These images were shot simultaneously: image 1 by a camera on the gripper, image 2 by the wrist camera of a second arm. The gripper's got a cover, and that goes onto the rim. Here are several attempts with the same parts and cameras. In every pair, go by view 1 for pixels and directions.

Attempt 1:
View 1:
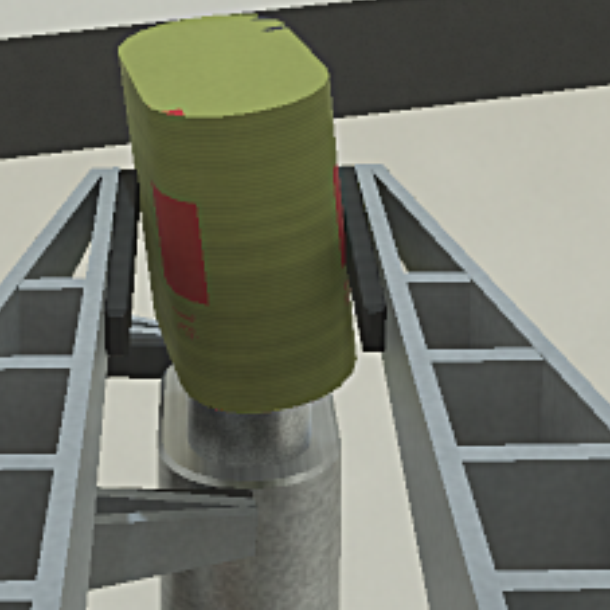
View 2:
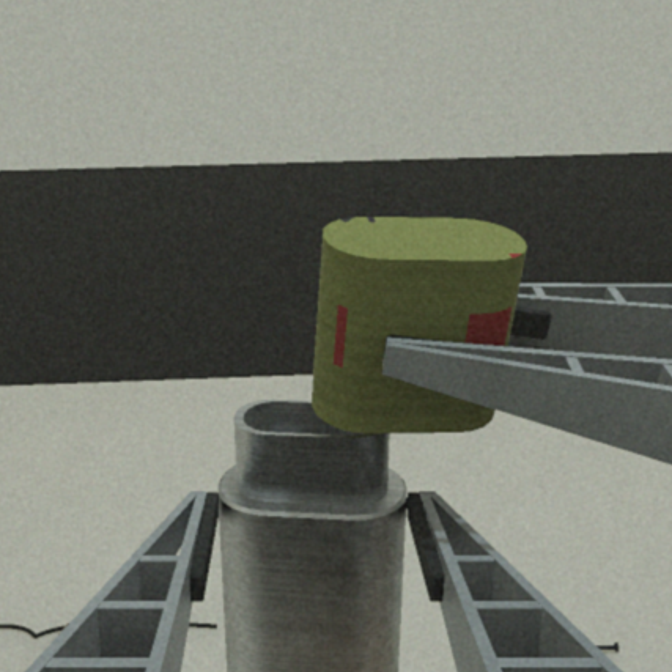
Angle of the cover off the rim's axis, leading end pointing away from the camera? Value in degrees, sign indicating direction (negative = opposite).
4.3
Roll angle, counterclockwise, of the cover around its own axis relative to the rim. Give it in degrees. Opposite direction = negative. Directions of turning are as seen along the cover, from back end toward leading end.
11.4
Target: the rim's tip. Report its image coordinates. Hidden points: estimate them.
(246, 300)
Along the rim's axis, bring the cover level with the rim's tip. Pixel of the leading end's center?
(250, 361)
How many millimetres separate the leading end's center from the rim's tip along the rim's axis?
3.2 mm

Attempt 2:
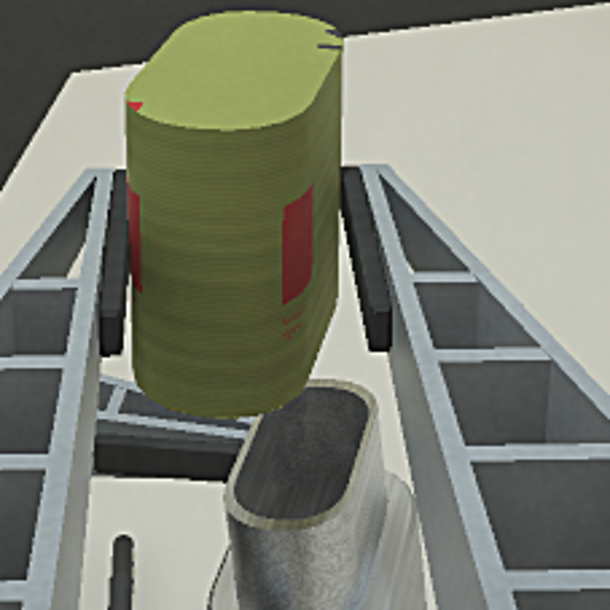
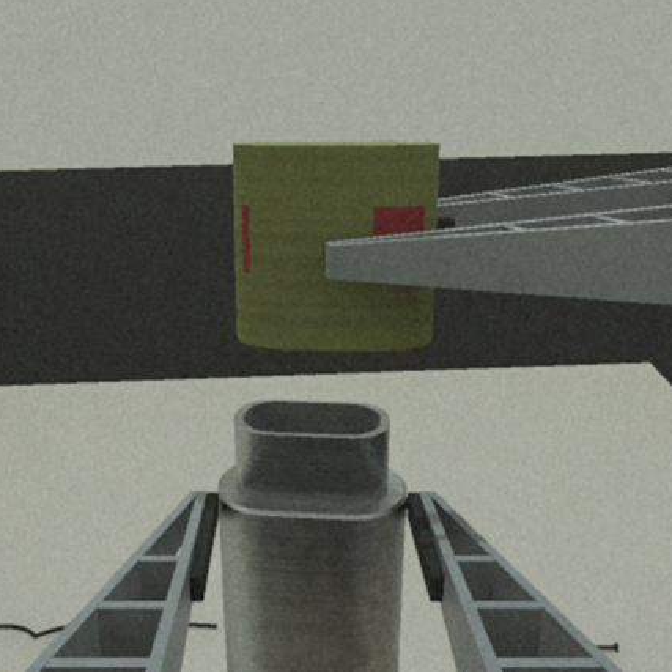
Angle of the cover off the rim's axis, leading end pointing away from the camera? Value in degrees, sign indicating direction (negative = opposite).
1.6
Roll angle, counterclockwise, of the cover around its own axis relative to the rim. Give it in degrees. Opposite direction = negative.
0.2
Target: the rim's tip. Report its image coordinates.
(303, 448)
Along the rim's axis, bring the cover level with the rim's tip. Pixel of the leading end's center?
(257, 468)
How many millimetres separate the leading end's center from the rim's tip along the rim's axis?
17.0 mm

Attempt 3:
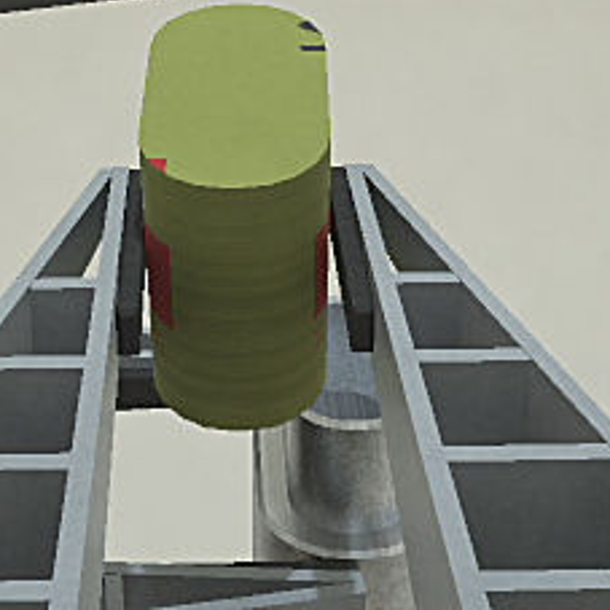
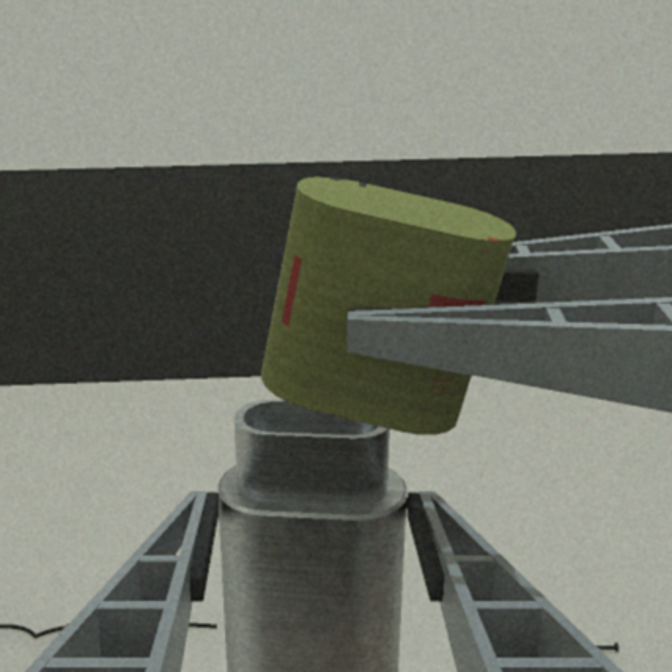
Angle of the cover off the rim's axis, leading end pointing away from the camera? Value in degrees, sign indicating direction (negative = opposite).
11.5
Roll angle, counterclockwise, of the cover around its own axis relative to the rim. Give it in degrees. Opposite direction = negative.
-2.9
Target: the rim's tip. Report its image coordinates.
(345, 357)
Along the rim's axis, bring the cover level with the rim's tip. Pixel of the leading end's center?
(241, 403)
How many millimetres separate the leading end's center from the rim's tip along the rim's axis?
10.4 mm
